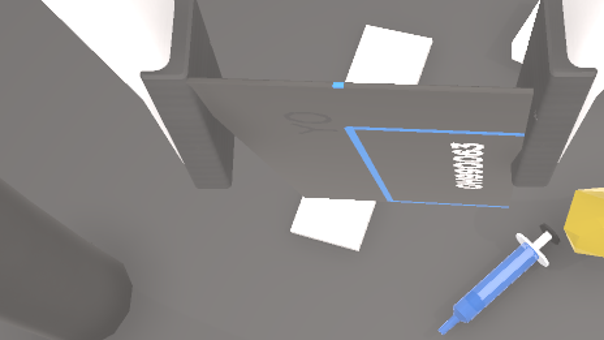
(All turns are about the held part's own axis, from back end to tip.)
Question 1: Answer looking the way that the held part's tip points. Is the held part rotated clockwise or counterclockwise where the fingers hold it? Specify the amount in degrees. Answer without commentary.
Clockwise, 5°
